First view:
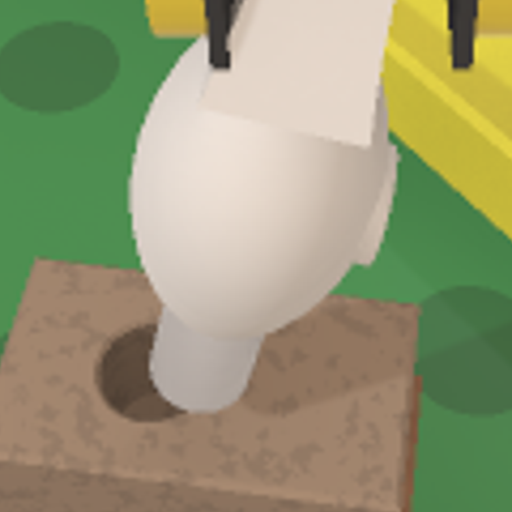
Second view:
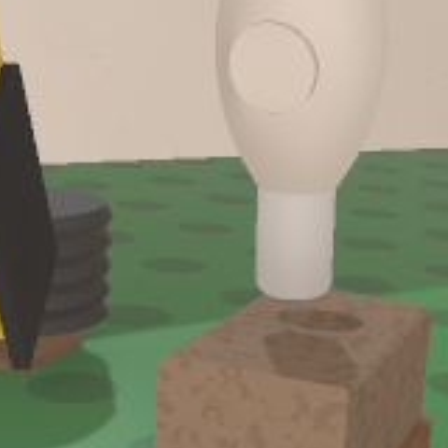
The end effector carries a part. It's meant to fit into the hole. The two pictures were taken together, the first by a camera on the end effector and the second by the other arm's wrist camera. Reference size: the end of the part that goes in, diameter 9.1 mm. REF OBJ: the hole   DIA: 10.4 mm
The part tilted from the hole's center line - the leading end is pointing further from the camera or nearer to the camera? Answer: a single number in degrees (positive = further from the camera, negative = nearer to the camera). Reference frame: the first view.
+2

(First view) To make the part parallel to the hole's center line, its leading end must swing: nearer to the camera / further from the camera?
Nearer

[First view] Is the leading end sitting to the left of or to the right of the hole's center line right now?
Right

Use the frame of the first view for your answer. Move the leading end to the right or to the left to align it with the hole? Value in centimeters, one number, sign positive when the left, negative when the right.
+0.41

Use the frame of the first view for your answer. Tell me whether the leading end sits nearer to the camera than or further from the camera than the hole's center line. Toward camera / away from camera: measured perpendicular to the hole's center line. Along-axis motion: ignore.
Nearer

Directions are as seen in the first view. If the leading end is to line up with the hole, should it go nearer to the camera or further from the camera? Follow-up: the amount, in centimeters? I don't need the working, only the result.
0.36 cm further

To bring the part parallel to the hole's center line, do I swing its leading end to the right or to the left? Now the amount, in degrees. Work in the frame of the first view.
11 degrees right

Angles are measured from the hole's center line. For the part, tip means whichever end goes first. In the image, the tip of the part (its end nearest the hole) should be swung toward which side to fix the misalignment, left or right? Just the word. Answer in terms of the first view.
right
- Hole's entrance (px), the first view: (153, 368)
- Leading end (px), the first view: (199, 368)
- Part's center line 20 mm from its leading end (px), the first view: (238, 242)
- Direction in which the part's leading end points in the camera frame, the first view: [-0.23, 0.69, 0.68]
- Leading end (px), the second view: (293, 284)
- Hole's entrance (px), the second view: (320, 317)
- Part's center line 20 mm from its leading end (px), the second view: (298, 124)
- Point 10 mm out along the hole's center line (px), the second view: (327, 239)
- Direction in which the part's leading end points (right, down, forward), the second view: [-0.04, 0.90, 0.44]
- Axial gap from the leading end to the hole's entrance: 0.50 cm
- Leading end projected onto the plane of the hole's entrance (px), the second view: (290, 324)
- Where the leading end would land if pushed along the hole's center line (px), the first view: (201, 397)
